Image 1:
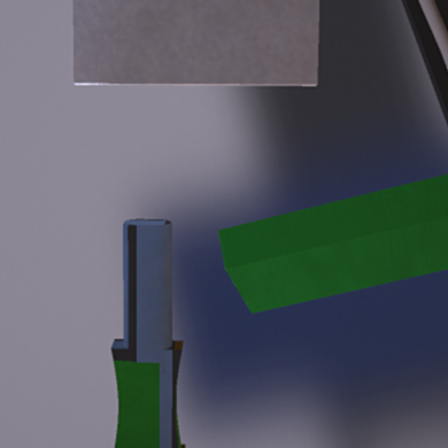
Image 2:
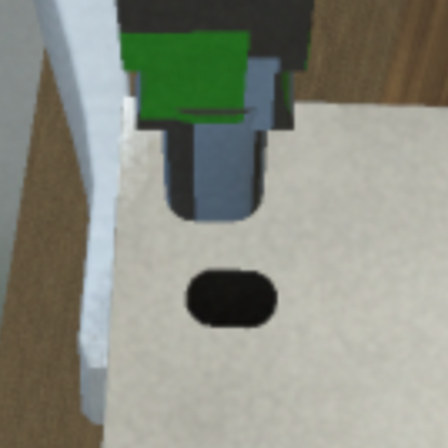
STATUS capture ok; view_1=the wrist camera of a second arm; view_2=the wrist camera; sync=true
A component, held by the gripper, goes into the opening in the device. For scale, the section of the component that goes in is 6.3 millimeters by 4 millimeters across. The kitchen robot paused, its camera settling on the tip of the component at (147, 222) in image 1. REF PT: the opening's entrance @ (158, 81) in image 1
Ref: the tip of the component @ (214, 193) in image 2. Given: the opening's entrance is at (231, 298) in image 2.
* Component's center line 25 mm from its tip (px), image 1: (147, 411)
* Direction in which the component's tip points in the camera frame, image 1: [0.00, -0.99, -0.12]
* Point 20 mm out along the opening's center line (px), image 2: (234, 206)
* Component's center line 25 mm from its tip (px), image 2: (215, 38)
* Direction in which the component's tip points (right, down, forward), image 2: [0.05, 0.21, 0.98]
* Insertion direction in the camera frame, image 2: [0.05, 0.21, 0.98]
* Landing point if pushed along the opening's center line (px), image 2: (213, 276)
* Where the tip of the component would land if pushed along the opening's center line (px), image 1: (147, 81)

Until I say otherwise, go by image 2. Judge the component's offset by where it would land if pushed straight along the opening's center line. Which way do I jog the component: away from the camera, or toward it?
toward

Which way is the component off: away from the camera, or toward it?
away

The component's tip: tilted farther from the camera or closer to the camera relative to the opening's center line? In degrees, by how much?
0°
